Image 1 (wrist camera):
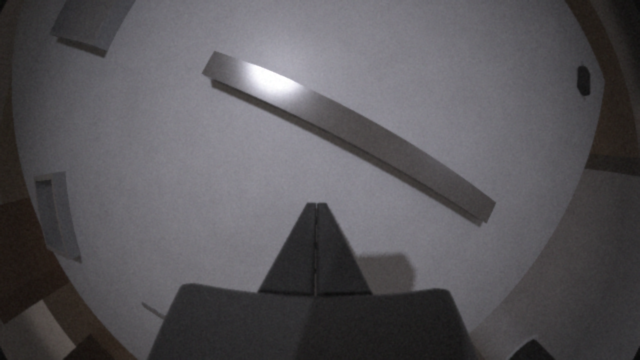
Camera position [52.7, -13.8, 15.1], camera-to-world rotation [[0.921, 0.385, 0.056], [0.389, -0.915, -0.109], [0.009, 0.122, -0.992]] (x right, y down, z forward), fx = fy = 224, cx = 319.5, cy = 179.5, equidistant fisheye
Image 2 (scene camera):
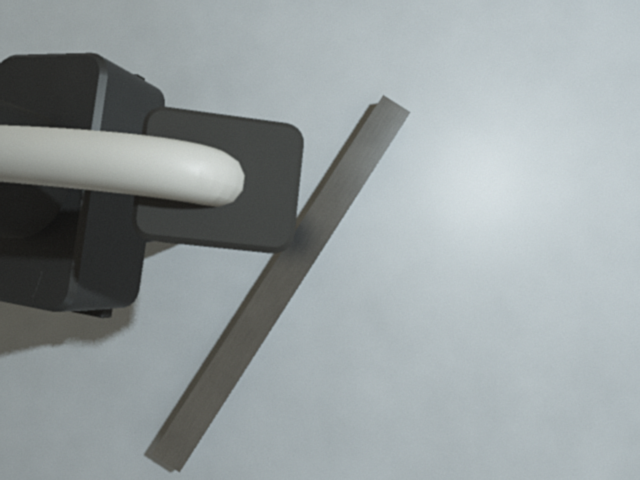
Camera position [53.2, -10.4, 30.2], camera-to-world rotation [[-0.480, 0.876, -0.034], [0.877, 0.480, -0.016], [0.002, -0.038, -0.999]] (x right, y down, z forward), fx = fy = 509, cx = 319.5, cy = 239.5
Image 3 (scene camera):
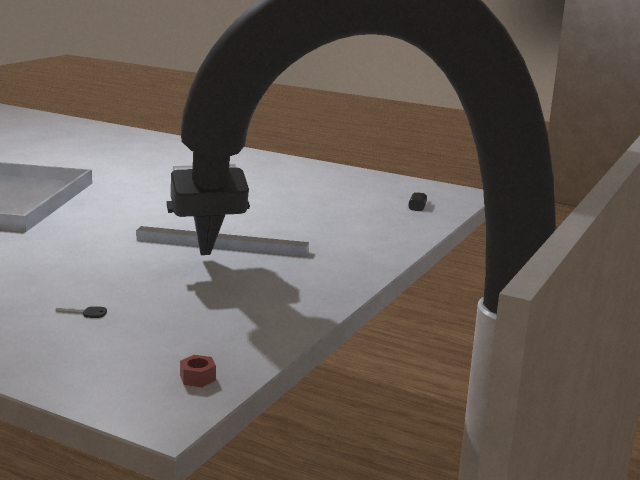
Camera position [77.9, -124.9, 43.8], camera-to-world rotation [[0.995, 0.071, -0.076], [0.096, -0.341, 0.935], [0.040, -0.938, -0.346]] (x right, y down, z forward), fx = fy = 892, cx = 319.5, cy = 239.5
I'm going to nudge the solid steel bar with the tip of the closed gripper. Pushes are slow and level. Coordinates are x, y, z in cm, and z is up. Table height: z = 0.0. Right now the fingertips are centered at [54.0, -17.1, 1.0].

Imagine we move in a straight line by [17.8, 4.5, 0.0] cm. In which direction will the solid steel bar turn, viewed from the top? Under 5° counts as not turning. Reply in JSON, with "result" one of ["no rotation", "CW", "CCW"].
{"result": "no rotation"}
